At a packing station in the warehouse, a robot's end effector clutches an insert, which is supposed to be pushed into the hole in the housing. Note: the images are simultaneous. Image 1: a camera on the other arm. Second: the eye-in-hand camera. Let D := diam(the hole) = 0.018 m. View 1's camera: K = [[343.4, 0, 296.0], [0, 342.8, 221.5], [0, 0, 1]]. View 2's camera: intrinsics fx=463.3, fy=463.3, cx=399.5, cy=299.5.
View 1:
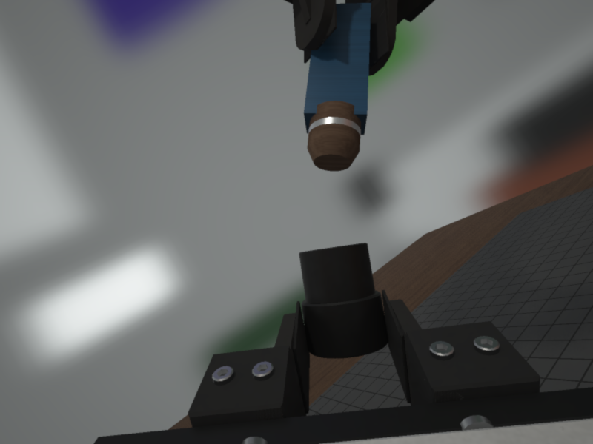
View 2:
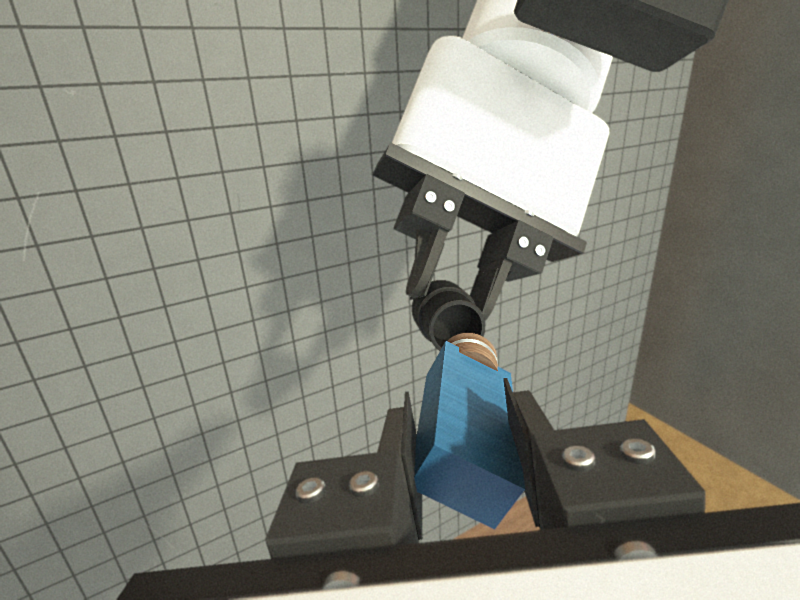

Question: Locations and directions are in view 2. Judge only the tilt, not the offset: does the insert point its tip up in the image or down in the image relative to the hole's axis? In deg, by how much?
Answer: 5° up
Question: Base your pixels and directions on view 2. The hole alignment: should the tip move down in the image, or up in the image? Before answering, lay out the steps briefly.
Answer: Tip at [468, 351], hole at [457, 328]
Gap along the axis ≈ 26.2 mm
Pushed straight in, it lands at [447, 326]
Its miss has a component of 3.2 px up in the image
Scale that way ≈ 2.67 px/mm
Offset = 3.2 / 2.67 = 1.2 mm
=> Down
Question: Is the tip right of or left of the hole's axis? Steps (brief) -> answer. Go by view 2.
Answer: Tip at [468, 351], hole at [457, 328]
Gap along the axis ≈ 26.2 mm
Pushed straight in, it lands at [447, 326]
Its miss has a component of 10.1 px left
Scale that way ≈ 2.72 px/mm
Offset = 10.1 / 2.72 = 3.7 mm
=> Left
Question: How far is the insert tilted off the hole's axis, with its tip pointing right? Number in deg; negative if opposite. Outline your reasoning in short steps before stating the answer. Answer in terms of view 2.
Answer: Tip at [468, 351]
50 mm back along its center line: [466, 459]
If it were straight, that would be at [538, 439]
The difference has a component of 67.8 px left
At about 4.79 px/mm, that's 67.8 / 4.79 = 14.2 mm
Its rear end leans asin(14.2 / 50) = 16° that way, so its tip points right
=> +16
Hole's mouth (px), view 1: [332, 247]
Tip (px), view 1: [332, 163]
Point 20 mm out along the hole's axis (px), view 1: [322, 184]
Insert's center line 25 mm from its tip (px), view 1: [337, 95]
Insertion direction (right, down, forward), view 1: [0.14, 0.99, -0.10]
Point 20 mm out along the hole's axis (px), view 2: [474, 347]
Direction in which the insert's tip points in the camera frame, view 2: [0.15, -0.33, 0.93]
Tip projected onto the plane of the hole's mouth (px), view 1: [345, 245]
